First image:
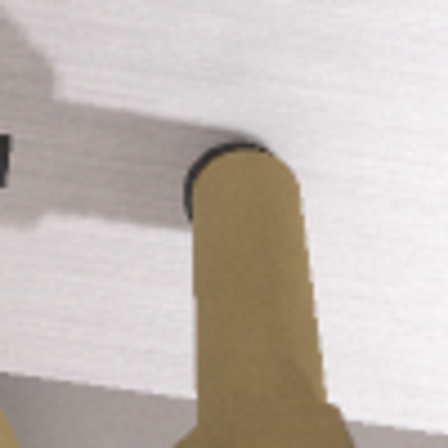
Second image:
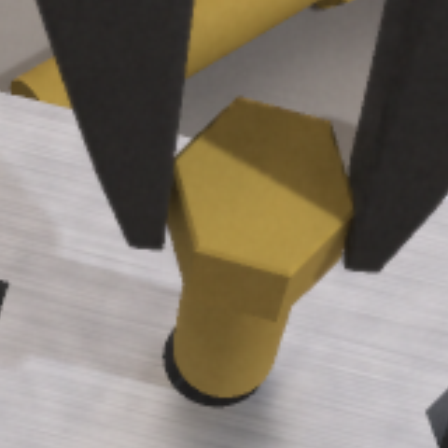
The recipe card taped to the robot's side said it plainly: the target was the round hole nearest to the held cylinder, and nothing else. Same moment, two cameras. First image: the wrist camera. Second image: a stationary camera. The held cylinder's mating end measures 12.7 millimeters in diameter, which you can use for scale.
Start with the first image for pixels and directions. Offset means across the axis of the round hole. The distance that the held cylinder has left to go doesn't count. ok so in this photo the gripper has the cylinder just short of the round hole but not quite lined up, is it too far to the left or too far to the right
too far to the right
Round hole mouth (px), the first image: (237, 194)
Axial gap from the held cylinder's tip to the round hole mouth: 2.8 mm
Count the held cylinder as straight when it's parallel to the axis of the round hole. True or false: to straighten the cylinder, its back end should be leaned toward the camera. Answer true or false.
true
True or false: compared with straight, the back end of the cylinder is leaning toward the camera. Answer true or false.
false
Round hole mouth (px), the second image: (215, 358)
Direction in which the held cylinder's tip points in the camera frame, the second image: [-0.04, 0.38, 0.92]
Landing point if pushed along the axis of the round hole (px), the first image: (245, 191)
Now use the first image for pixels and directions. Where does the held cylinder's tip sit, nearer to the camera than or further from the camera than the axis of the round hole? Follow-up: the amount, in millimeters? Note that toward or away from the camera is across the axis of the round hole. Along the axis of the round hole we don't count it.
Nearer, 0.3 mm
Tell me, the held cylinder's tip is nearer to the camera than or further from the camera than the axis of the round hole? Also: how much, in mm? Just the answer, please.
Nearer, 0.3 mm
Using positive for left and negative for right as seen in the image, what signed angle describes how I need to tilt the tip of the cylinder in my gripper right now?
2°
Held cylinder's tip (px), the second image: (224, 346)
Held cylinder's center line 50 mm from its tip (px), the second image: (251, 235)
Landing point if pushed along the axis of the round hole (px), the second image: (223, 356)
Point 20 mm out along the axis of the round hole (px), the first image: (244, 249)
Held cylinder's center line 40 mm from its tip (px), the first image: (261, 405)
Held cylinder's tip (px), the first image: (246, 198)
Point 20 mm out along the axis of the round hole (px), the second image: (227, 283)
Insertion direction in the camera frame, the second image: [-0.06, 0.57, 0.82]
